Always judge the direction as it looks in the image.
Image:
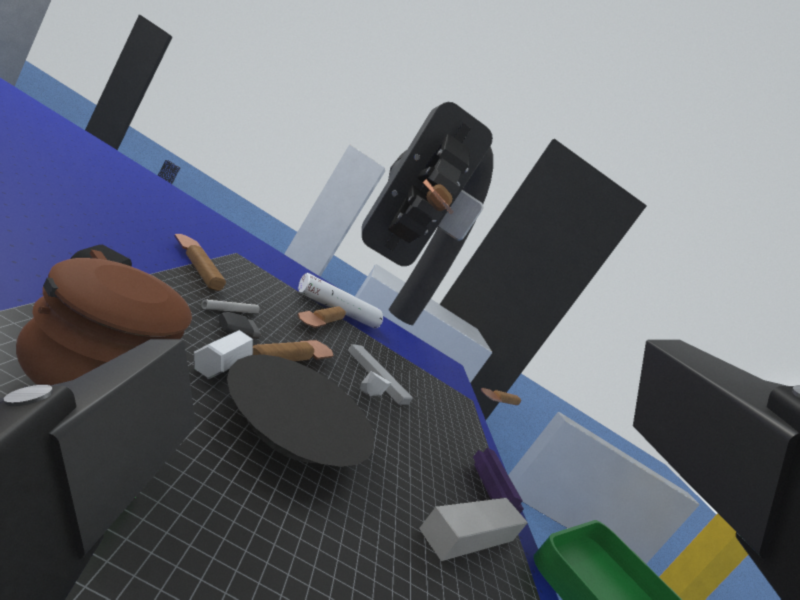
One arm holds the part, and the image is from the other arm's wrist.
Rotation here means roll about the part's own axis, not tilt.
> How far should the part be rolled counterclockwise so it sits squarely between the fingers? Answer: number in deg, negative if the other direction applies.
15
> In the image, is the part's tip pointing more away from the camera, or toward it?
Toward
